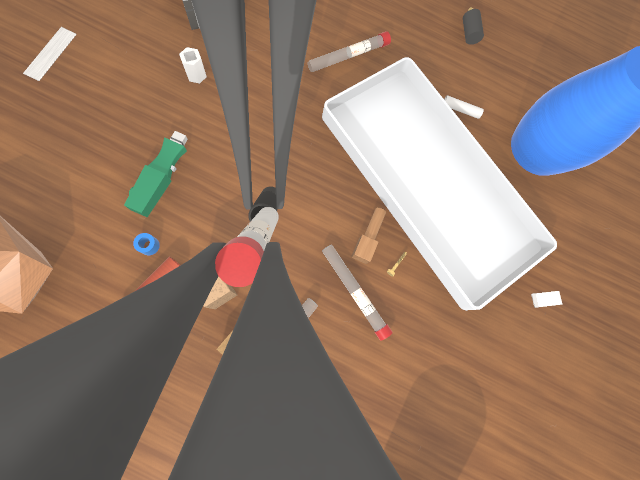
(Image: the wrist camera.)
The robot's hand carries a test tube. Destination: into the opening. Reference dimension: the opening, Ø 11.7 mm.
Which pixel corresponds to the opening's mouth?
(261, 216)
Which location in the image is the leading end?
(268, 216)
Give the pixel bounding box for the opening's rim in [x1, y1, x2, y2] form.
[250, 205, 272, 226]
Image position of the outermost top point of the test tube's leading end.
(268, 207)
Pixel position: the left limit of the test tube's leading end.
(259, 216)
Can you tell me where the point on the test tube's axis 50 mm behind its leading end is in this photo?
(257, 235)
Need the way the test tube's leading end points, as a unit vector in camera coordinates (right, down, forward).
[-0.05, -0.21, 0.98]
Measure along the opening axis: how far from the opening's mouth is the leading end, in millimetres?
Can't tell exactly from nearly end-on: about 0 to 9 mm. A look from the side would help.
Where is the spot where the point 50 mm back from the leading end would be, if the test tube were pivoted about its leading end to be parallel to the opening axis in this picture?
(257, 244)
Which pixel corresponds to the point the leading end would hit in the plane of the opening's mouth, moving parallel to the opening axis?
(268, 216)
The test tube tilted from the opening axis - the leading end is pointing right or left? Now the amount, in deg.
0°
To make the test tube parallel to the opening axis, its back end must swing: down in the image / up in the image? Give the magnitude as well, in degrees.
down, 4°
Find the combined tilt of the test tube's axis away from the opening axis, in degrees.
4°
